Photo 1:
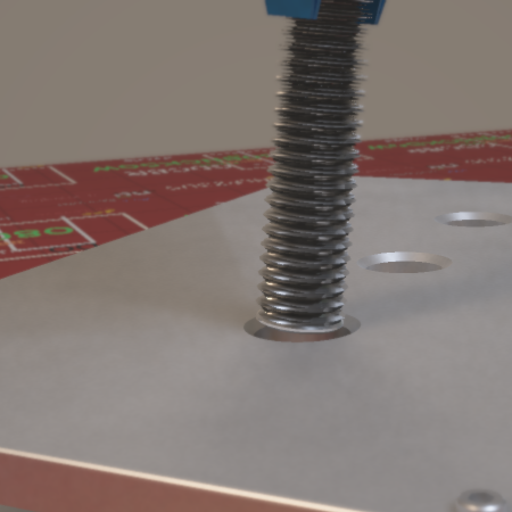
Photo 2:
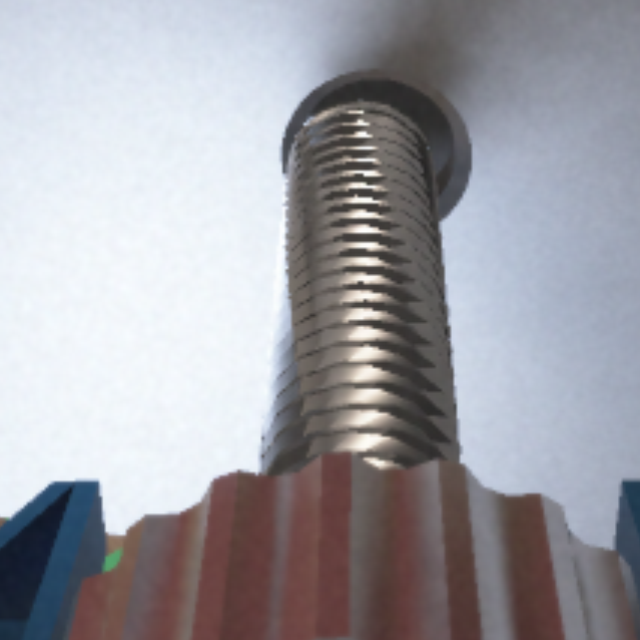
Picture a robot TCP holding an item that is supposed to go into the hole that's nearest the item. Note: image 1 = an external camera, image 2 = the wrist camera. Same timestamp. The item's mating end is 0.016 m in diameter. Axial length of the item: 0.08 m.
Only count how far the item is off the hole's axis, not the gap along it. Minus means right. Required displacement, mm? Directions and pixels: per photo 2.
-1.7 mm
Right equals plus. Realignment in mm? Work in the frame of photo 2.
1.7 mm
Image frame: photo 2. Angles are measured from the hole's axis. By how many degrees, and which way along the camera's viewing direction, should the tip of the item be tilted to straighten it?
6° away from the camera
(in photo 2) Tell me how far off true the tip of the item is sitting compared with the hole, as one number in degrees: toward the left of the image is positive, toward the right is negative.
3°
